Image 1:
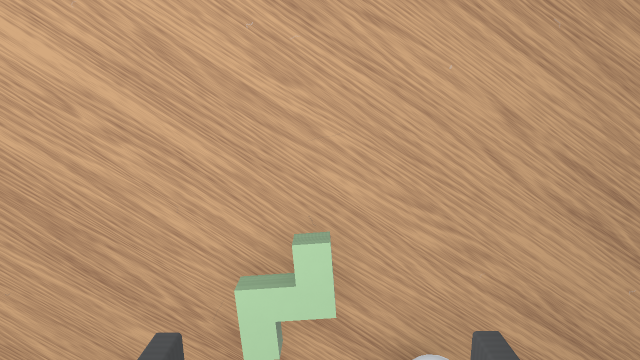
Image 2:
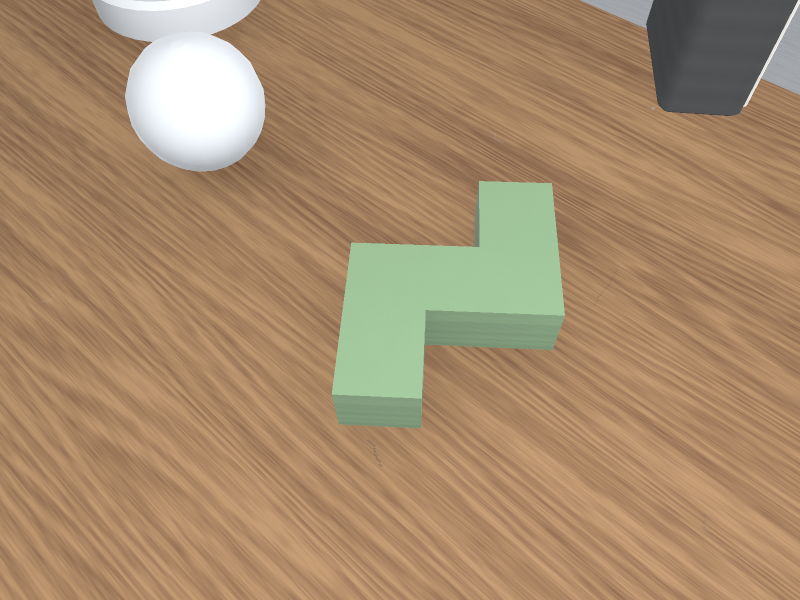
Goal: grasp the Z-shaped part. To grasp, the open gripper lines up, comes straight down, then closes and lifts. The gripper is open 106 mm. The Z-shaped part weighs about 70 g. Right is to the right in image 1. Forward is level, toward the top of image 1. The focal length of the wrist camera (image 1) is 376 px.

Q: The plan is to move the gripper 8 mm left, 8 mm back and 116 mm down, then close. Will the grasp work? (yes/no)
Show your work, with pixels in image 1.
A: Open fingertips: [236, 250] and [392, 249]
Their height above the table: 27 mm
Way in: clear.
Between the pads: nothing. They close 5 mm short of it.
Answer: no

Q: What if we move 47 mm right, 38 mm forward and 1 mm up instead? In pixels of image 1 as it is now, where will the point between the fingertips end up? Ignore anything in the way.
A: [464, 260]

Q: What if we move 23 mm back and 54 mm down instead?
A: [325, 323]

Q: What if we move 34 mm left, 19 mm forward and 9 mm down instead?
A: [238, 293]

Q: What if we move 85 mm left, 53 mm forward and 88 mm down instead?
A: [177, 169]
